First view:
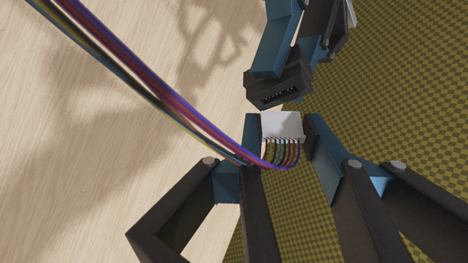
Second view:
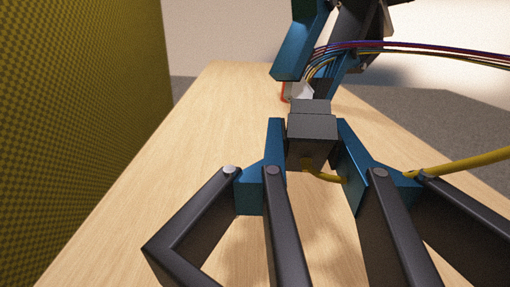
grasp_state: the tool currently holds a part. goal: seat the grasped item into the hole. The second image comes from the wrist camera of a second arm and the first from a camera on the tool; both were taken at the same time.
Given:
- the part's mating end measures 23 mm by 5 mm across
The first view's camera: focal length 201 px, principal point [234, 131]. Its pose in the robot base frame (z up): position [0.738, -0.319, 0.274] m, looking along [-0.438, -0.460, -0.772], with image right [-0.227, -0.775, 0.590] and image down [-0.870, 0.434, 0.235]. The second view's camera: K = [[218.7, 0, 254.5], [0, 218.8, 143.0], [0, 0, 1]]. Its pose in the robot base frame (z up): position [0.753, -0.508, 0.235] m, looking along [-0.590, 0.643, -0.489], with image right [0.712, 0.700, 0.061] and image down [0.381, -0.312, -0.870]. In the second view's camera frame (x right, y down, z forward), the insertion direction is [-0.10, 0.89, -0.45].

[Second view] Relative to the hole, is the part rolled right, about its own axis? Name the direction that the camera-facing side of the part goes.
No
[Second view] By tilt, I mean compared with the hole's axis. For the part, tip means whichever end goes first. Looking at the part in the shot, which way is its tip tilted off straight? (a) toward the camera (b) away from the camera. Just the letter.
b
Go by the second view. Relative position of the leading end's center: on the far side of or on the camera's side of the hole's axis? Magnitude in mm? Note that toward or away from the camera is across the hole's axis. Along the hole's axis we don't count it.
Far side, 1.6 mm
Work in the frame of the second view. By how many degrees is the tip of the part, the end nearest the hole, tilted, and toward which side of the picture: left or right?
6° to the left
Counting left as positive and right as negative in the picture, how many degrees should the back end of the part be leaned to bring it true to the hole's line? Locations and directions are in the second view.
6°
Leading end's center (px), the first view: [279, 113]
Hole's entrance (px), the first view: [278, 95]
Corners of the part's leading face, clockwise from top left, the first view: [261, 110], [299, 111], [297, 116], [260, 115]
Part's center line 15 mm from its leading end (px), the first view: [281, 133]
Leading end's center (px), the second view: [297, 107]
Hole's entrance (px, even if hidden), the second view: [305, 119]
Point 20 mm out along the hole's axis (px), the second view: [305, 91]
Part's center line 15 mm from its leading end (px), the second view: [300, 86]
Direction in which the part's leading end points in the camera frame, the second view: [-0.20, 0.90, -0.39]
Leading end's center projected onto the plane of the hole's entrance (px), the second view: [297, 121]
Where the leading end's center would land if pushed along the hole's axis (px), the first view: [278, 100]
